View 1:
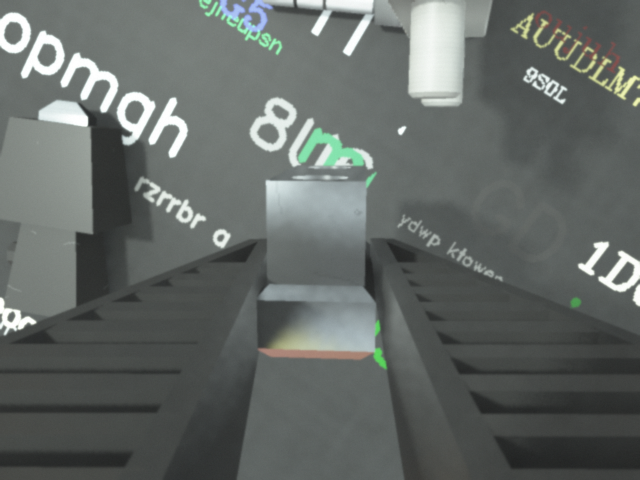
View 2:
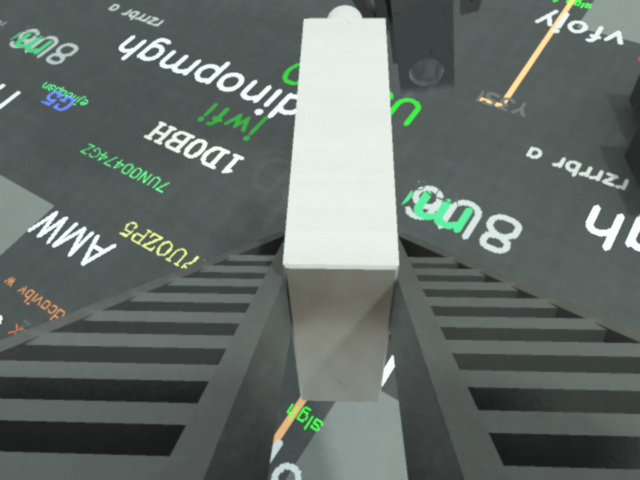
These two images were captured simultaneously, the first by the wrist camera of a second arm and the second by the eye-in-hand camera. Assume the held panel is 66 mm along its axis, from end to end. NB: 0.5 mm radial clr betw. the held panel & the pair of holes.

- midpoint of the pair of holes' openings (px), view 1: (324, 171)
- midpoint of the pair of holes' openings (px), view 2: (423, 25)
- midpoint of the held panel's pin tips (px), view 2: (344, 72)
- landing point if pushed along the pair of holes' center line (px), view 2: (344, 41)
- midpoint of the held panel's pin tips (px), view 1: (438, 102)
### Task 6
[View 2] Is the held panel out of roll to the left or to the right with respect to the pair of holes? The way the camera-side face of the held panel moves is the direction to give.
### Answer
right
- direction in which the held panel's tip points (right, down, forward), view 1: [-0.01, 0.98, 0.18]
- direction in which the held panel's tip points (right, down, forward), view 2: [0.04, -0.80, 0.60]
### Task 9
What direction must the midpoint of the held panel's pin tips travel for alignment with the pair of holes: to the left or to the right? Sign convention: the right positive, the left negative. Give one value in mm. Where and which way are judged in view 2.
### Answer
18
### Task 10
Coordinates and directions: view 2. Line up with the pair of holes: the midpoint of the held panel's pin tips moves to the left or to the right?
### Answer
right
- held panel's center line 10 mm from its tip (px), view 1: (441, 36)
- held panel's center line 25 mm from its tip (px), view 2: (343, 154)
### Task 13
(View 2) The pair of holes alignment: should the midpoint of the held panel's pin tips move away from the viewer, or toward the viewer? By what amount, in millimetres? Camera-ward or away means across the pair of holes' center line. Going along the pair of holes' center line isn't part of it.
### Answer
toward, 2 mm
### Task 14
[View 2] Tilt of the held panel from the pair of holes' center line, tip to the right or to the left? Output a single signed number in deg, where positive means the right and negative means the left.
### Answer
0
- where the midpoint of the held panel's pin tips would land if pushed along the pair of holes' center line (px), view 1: (435, 172)
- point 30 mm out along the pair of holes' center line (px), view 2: (434, 117)
